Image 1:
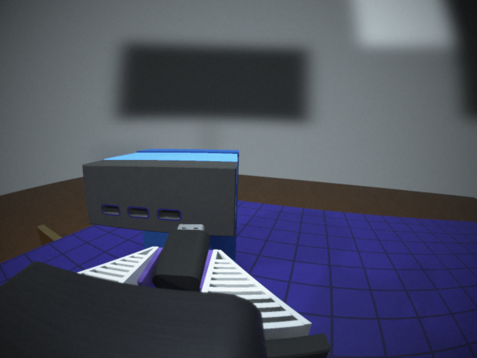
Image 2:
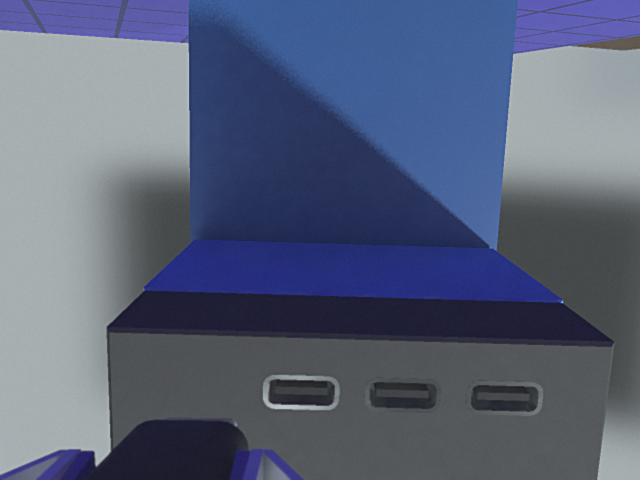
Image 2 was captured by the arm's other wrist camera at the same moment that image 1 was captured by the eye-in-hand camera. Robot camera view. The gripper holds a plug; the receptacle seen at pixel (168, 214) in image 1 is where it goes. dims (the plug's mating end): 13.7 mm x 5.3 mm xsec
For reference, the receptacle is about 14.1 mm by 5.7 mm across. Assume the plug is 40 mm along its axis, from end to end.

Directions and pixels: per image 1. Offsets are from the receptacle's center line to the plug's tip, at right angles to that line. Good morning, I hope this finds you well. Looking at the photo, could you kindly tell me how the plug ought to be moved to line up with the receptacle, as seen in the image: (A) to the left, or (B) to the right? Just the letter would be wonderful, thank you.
A

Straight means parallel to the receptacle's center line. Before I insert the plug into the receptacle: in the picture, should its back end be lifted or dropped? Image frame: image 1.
Lifted

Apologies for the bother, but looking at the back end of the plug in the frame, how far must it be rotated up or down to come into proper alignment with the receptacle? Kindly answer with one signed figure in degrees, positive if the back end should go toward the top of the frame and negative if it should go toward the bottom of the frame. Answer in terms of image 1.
+9°

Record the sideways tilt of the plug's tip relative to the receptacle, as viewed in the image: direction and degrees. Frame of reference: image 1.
Left, 2°

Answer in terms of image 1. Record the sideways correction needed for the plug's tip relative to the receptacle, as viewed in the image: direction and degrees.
Right, 2°

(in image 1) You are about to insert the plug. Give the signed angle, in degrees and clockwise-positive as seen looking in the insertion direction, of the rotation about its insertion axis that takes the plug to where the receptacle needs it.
+2°
